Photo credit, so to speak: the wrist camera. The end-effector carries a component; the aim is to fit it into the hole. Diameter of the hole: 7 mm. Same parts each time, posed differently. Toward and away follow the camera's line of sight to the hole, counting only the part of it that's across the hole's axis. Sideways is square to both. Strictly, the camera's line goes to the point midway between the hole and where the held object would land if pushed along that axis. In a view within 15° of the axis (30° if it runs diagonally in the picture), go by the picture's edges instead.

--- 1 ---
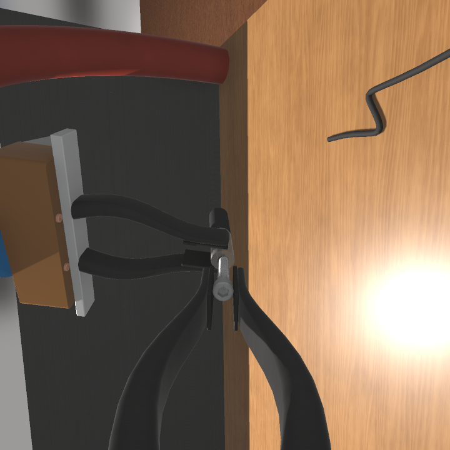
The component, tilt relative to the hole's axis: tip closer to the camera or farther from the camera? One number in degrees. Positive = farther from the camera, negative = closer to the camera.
18

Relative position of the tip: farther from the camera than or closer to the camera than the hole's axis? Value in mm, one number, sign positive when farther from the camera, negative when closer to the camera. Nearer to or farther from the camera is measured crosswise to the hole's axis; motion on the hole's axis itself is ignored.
-2.7
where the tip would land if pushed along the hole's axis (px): (223, 256)
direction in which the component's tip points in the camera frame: [0.00, -0.21, 0.98]
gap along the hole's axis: 4.2 mm

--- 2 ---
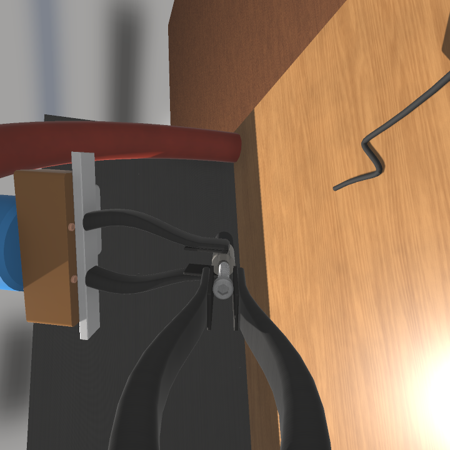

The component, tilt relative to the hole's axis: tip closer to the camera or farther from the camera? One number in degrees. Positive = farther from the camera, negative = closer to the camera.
6

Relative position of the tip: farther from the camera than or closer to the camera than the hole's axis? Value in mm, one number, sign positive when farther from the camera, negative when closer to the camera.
-1.2
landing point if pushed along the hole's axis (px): (224, 263)
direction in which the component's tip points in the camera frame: [0.01, -0.10, 0.99]
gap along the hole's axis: 5.4 mm

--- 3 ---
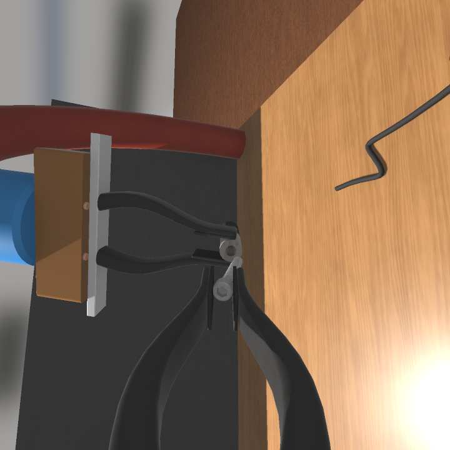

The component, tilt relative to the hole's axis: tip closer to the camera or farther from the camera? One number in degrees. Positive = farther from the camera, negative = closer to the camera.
1

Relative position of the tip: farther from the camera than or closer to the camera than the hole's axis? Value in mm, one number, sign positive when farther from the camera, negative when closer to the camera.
1.8
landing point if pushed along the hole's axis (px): (236, 253)
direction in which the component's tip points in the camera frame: [0.21, -0.21, 0.96]
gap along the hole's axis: 15.2 mm

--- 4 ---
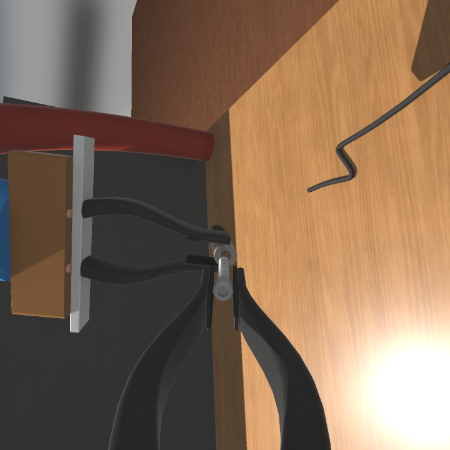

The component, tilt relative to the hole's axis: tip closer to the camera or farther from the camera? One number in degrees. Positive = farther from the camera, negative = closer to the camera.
3

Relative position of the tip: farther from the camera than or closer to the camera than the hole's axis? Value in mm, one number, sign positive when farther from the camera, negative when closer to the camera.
-1.5
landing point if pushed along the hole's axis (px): (221, 255)
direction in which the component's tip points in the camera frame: [0.00, -0.21, 0.98]
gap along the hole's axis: 10.6 mm

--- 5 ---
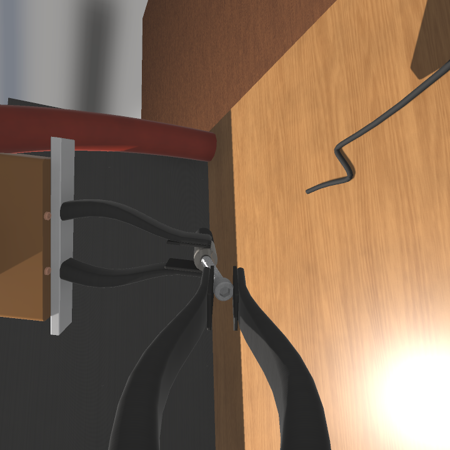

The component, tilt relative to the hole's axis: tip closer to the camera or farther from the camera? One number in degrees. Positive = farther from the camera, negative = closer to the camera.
-1

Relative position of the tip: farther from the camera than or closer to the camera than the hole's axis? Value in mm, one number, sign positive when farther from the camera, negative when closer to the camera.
-2.3
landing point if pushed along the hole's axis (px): (205, 256)
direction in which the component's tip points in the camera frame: [-0.25, -0.21, 0.94]
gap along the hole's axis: 7.6 mm

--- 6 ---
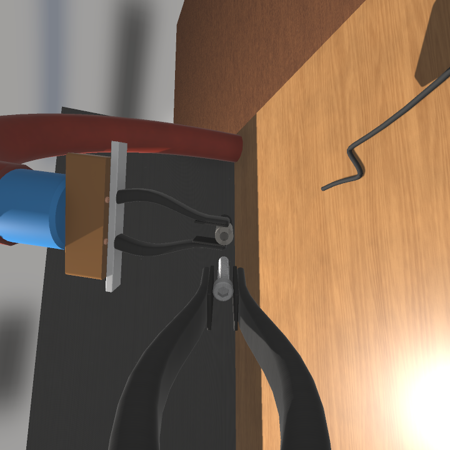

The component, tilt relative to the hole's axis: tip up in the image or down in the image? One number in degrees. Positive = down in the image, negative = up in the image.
0

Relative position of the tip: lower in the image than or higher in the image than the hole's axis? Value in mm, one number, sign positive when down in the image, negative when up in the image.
0.0
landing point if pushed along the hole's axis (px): (224, 236)
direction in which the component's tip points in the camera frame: [0.00, -0.21, 0.98]

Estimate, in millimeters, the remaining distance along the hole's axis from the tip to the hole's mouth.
Unclear when looking along the axis: roughly 52 to 76 mm. A side view would help.

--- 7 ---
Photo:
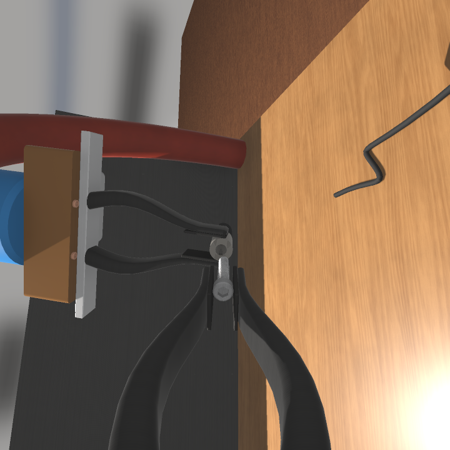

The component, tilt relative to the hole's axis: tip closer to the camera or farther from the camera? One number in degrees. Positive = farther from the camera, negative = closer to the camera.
-2

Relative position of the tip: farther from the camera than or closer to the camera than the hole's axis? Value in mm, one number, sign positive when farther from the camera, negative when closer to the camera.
3.8
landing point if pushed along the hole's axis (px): (224, 256)
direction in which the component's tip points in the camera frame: [0.00, -0.21, 0.98]

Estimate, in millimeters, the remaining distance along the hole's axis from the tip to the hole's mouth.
Unclear when looking along the axis: roughly 4 to 24 mm. A side view would help.
